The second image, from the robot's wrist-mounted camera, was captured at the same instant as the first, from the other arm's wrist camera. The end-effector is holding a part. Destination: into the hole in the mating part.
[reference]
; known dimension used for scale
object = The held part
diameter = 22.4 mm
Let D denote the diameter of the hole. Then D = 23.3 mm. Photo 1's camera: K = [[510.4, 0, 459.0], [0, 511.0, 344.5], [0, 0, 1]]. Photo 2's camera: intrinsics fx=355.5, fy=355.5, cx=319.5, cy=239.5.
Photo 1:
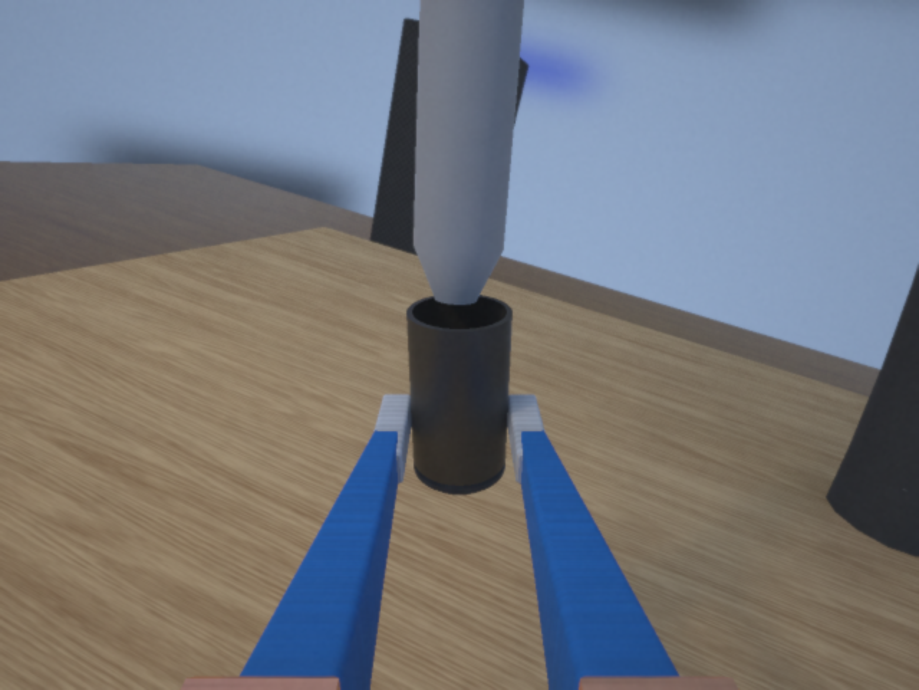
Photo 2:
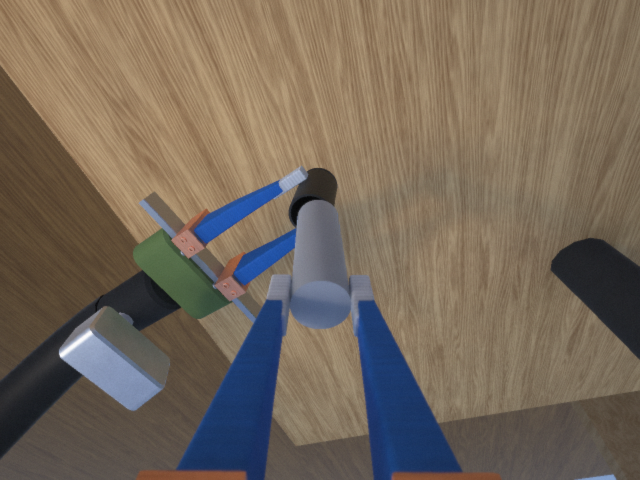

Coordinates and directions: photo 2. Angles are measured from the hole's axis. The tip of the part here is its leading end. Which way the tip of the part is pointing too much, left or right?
It points too much to the left.
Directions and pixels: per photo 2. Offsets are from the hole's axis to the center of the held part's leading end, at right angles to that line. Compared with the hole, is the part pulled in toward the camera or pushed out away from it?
Pulled in
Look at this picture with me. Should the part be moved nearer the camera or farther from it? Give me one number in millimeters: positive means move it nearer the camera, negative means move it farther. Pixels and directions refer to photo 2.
-5 mm
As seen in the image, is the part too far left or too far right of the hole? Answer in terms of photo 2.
Too far right
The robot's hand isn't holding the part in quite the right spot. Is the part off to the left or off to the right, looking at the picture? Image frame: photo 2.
It's off to the right.
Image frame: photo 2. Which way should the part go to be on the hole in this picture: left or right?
left
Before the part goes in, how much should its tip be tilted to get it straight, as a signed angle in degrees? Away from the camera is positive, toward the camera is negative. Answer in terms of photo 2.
-2.5°
